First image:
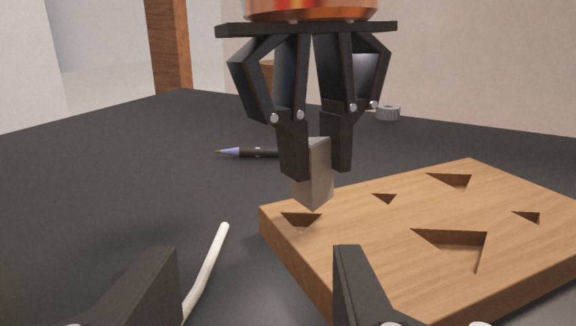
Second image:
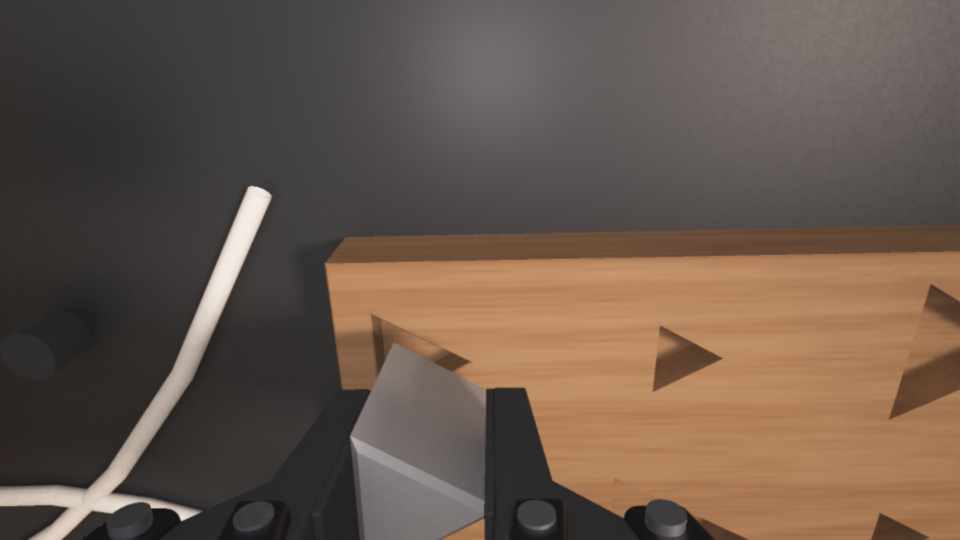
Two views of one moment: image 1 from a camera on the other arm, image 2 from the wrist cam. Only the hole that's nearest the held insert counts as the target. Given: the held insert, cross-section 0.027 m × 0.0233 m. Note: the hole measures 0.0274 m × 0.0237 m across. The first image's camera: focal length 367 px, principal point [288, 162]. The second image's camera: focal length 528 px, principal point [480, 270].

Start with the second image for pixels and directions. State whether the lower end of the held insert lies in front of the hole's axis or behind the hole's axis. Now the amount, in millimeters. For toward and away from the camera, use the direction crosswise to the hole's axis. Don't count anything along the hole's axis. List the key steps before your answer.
The second image: leading end at [431, 394], hole at [407, 363]
The first image: leading end at [312, 203], hole at [300, 219]
Let g be the gap along the axis, d the offset away from the second image's camera, and s the offset to the right in the second image
s ≈ 7.2 mm
In the second image it looks 5.5 mm out along the axis: 0.53 g + 0.85 d - 0.04 s = 5.5
In the first image it looks 9.9 mm out along the axis: 0.85 g - 0.51 d + 0.14 s = 9.9
Solving: g = 10.6 mm, d = 0.2 mm
Final answer: behind, 0.2 mm
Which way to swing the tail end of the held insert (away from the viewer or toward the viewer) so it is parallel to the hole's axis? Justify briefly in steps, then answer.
If it were straight, the held insert would be seen about 35° from end-on
It's seen about 28° from end-on
Its tail end leans 35 - 28 = 7° toward the viewer, so its leading end points away from the viewer
Final answer: away
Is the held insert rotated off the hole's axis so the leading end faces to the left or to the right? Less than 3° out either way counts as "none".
none
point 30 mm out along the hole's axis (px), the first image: [302, 175]
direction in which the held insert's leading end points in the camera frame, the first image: [0.05, 0.95, 0.30]
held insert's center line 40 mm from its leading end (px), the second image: [404, 513]
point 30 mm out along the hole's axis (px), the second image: [386, 443]
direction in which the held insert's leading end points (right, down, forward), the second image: [0.02, -0.25, 0.97]
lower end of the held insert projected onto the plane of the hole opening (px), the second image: [435, 369]
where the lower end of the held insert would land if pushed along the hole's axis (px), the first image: [312, 218]
